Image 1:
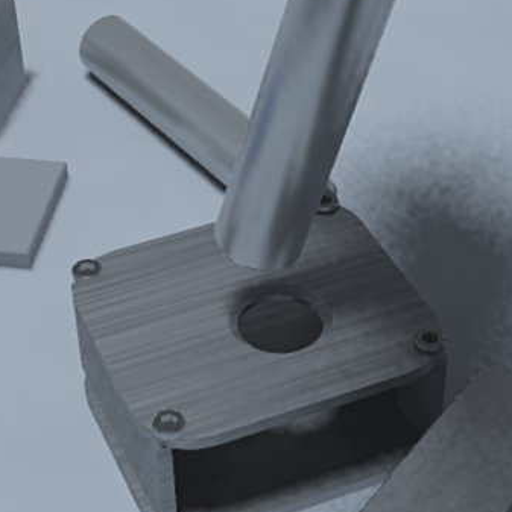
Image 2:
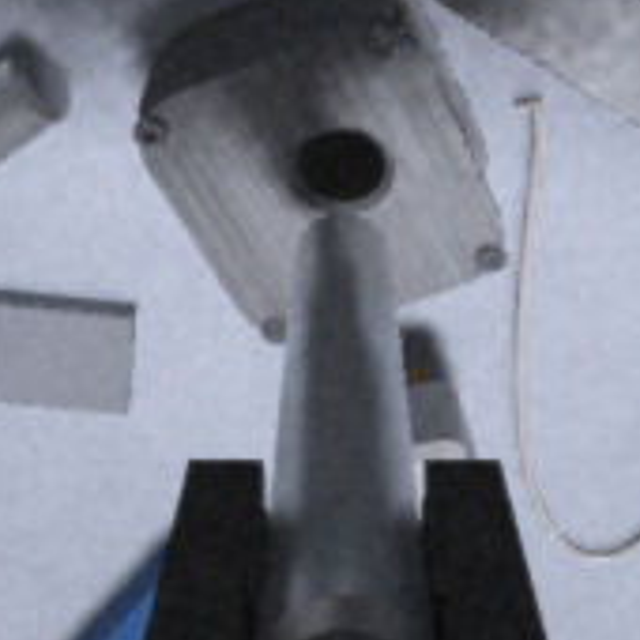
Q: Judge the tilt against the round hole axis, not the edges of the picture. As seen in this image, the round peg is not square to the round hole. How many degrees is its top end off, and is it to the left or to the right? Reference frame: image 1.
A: 16 degrees, to the right

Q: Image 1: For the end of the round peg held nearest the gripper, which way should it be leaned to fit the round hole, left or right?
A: left

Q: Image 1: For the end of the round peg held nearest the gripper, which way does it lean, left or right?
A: right

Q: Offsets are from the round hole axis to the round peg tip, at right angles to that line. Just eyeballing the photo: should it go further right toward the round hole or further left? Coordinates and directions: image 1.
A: It should go further right.

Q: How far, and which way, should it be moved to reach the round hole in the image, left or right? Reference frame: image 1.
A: 5.1 mm right

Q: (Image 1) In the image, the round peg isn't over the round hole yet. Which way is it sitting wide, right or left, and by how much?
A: Left, 5.1 mm
